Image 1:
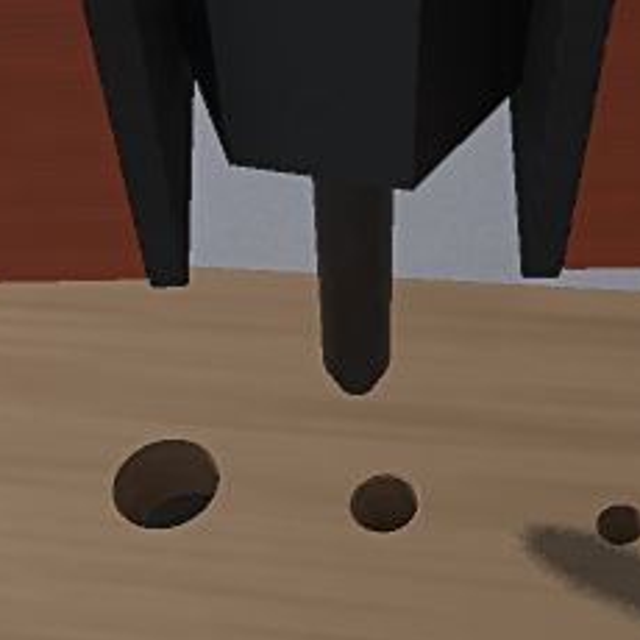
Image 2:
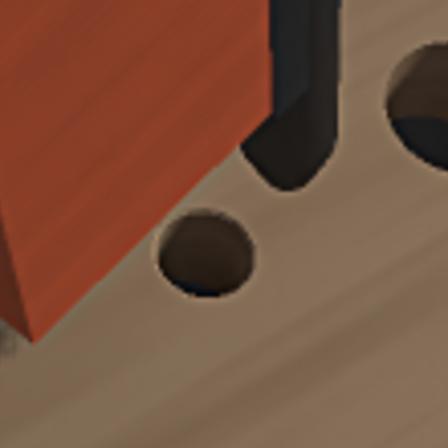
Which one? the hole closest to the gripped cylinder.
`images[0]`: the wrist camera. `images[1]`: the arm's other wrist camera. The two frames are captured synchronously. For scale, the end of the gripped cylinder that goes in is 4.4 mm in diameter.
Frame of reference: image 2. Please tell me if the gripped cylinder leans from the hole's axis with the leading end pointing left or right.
Right

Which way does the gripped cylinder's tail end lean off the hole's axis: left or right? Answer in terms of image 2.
Left

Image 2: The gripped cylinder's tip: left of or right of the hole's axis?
Right

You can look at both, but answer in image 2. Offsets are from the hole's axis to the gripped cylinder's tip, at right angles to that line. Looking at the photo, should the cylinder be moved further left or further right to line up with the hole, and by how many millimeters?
Further left, 2.6 mm

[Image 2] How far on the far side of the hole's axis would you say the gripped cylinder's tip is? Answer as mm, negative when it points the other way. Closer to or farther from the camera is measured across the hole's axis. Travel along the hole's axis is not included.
-0.7

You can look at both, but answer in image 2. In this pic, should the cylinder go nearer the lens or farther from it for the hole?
Farther
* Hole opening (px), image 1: (385, 503)
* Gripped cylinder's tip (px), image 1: (357, 378)
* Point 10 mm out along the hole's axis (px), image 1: (366, 417)
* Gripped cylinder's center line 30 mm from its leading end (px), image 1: (350, 41)
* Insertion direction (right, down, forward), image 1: [0.15, 0.47, 0.87]
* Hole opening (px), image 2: (204, 253)
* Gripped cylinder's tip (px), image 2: (288, 166)
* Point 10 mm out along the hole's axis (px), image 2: (234, 145)
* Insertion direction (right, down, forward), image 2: [-0.16, 0.36, 0.92]
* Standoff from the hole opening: 10.8 mm
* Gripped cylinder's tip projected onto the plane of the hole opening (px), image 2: (250, 281)
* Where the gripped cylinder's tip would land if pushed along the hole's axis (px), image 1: (377, 473)

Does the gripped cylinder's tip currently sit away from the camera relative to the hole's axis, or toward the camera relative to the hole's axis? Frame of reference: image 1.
Away

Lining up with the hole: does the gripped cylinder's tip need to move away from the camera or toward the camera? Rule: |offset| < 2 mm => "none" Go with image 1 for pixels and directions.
Toward
